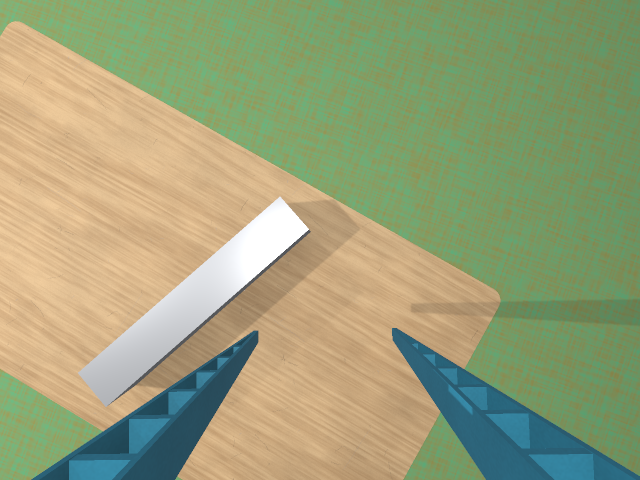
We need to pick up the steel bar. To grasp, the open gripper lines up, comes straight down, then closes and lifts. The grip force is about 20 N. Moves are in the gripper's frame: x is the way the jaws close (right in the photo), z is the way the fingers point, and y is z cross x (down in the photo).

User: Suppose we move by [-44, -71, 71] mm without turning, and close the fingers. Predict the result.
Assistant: It slips out as the fingers close.
